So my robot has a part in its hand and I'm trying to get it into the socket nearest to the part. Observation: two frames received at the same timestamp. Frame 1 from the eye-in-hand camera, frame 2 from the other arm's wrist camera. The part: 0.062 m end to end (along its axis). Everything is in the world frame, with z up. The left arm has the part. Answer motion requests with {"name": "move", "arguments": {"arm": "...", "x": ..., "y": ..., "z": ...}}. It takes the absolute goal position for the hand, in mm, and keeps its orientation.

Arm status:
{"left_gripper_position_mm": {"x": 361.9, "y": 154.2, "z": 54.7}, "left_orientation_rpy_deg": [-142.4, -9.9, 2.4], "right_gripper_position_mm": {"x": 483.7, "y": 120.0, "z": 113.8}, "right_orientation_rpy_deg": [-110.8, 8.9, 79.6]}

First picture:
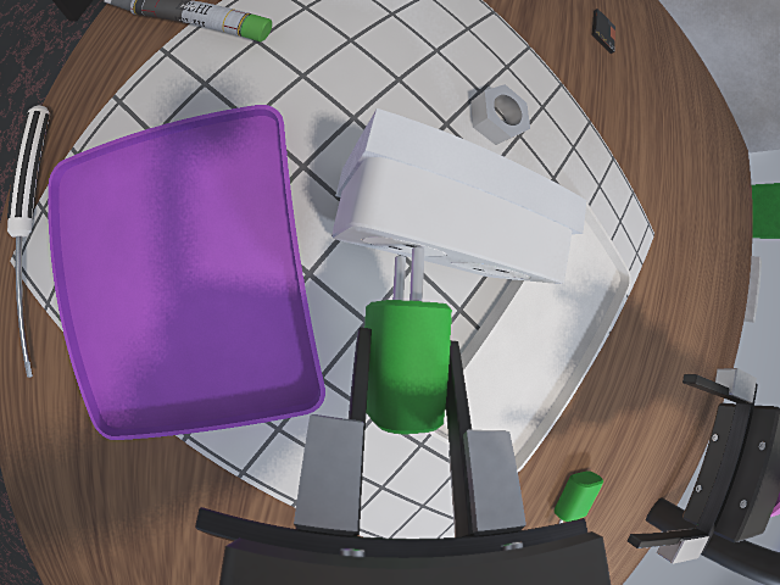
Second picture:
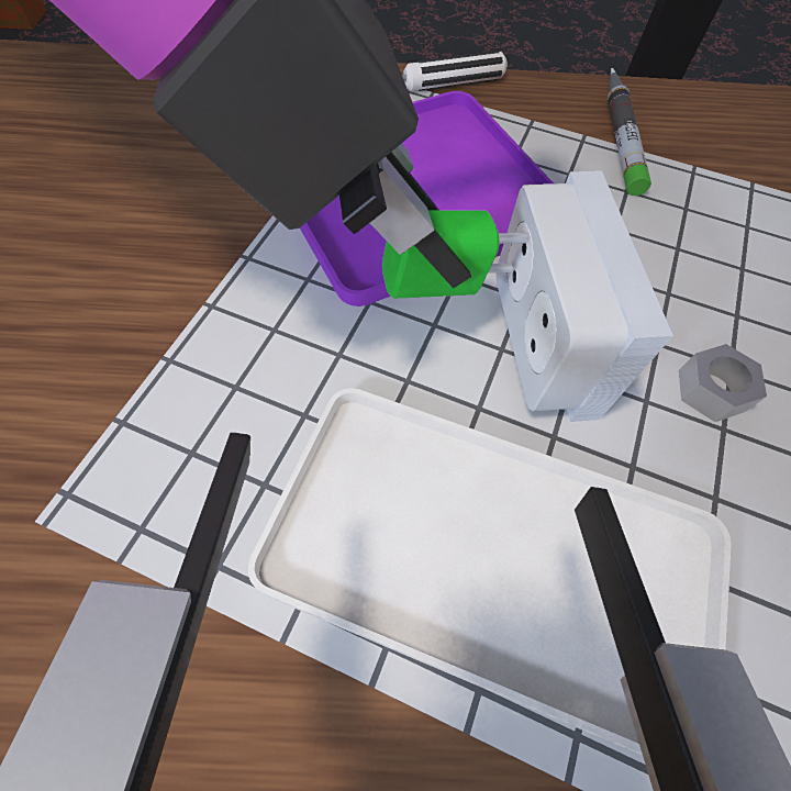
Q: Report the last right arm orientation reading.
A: [-110.8, 8.9, 79.6]

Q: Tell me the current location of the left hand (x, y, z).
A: {"x": 361.9, "y": 154.2, "z": 54.7}

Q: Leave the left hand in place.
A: {"name": "move", "arguments": {"arm": "left", "x": 361.9, "y": 154.2, "z": 54.7}}
